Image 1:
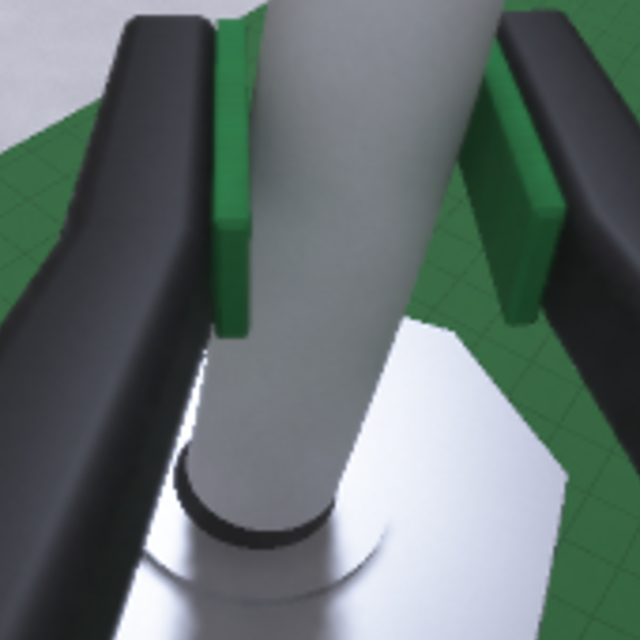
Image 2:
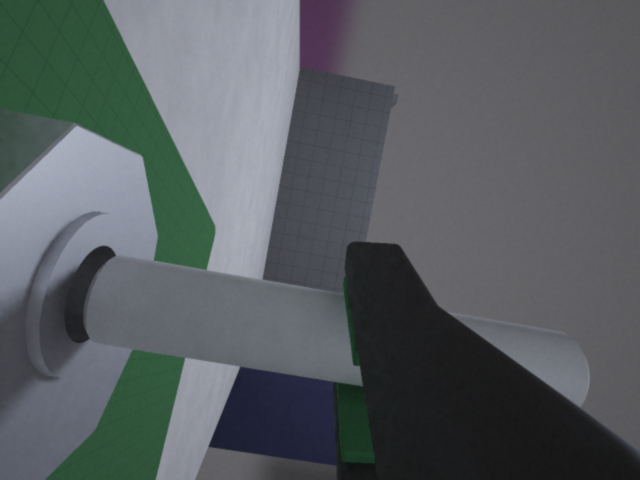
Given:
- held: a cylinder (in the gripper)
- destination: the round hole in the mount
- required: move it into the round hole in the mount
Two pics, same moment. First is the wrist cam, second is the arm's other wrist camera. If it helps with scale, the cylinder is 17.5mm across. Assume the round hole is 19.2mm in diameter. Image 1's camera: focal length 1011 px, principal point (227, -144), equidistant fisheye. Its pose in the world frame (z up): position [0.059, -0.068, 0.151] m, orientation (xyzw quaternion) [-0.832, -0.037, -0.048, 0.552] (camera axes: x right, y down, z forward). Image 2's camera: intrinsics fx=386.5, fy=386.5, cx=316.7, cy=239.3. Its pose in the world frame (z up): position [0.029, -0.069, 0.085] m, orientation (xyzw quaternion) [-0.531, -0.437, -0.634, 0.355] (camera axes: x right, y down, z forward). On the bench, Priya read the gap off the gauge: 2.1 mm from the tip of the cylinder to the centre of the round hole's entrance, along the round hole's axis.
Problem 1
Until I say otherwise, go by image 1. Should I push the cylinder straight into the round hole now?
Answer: Yes. It's lined up and straight, so push it straight in.

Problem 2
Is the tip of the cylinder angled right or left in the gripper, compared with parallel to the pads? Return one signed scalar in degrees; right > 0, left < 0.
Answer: -7.1
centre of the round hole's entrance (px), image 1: (256, 480)
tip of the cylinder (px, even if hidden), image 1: (262, 472)
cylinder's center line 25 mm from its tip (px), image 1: (300, 339)
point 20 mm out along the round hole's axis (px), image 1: (283, 381)
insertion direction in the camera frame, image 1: [-0.12, 0.91, 0.39]
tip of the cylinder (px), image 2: (105, 297)
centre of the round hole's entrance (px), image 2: (94, 293)
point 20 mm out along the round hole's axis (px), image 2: (196, 310)
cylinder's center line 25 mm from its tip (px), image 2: (231, 318)
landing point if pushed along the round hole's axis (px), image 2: (94, 295)
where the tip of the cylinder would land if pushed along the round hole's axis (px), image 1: (259, 481)
